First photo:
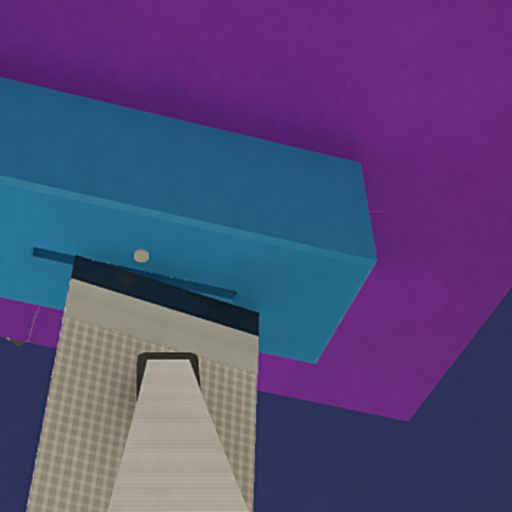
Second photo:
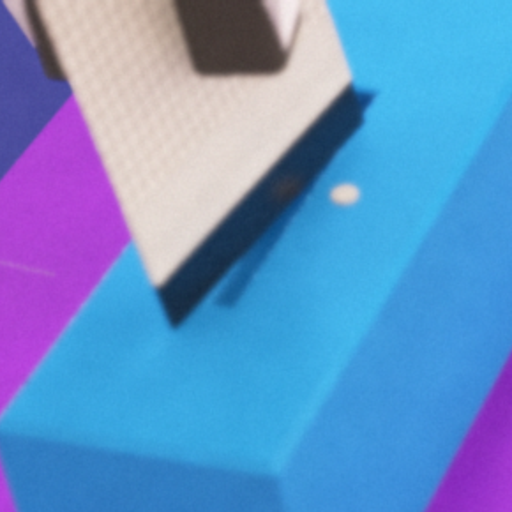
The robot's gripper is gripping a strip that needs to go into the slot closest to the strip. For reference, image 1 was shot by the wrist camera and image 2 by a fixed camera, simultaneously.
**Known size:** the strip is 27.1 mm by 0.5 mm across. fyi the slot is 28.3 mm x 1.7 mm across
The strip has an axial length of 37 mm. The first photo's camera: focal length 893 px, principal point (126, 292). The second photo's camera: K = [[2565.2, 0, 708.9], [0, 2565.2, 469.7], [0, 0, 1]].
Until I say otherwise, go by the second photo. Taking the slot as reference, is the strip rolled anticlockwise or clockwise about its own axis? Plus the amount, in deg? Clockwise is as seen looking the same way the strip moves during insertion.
clockwise, 8°
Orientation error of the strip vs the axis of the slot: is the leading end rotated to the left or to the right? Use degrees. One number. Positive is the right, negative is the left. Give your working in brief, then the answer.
Leading end at (272, 221)
10 mm back along its center line: (231, 108)
If it were straight, that would be at (249, 110)
The difference has a component of 17.4 px to the left
At about 13.92 px/mm, that's 17.4 / 13.92 = 1.2 mm
Its rear end leans asin(1.2 / 10) = 7° that way, so its leading end points to the right
Answer: 7
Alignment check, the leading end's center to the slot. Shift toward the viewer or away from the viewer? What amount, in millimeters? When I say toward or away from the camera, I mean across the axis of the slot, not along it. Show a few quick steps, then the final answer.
The second photo: leading end at (272, 221), slot at (297, 191)
The first photo: leading end at (169, 285), slot at (134, 275)
Let g be the gap along the axis, d the offset away from the second photo's camera, and s the offset to the right in the second photo
s ≈ -2.3 mm
In the second photo it looks -1.9 mm out along the axis: 0.82 g + 0.57 d = -1.9
In the first photo it looks 4.8 mm across the axis (right is positive): -0.93 d - 0.37 s = 4.8
Solving: g = 0.6 mm, d = -4.2 mm
Answer: away, 4.2 mm
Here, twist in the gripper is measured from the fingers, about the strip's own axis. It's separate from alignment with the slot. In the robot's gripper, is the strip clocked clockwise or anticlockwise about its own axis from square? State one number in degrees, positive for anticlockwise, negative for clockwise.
-20
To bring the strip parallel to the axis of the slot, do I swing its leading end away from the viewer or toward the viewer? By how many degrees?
away, 4°
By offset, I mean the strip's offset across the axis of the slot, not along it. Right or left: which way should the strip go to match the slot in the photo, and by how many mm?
Right, 2.3 mm
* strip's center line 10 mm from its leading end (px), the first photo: (162, 346)
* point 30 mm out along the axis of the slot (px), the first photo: (115, 460)
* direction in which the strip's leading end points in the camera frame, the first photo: [0.11, -0.80, 0.59]
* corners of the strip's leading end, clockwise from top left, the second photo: (356, 126), (361, 126), (181, 324), (175, 324)
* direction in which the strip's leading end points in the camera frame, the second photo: [0.20, 0.76, 0.62]
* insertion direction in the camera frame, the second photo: [0.06, 0.74, 0.67]
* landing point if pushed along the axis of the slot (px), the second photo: (274, 228)
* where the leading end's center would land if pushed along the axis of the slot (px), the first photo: (169, 281)
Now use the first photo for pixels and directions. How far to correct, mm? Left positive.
4.8 mm
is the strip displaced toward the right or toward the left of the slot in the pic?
toward the right
